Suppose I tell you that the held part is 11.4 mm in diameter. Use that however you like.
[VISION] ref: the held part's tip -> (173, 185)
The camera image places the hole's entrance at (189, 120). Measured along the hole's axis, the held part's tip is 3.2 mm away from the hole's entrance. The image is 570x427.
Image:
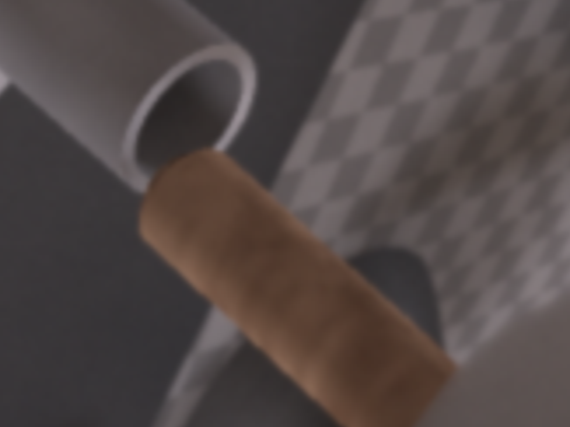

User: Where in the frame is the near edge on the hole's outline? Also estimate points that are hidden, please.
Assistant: (160, 93)

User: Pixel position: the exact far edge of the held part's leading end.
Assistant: (189, 199)

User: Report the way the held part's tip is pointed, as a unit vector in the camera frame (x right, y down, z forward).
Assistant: [-0.70, -0.65, 0.29]

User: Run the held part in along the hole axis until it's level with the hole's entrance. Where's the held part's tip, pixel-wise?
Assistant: (151, 166)

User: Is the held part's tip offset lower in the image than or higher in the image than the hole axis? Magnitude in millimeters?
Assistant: lower, 5.9 mm

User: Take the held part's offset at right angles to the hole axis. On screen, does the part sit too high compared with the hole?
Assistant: No

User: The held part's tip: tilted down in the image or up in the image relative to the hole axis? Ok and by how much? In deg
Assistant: up, 1 degree

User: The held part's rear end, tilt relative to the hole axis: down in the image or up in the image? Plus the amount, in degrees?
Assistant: down, 1 degree

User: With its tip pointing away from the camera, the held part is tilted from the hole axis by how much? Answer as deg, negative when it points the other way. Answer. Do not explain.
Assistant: 2
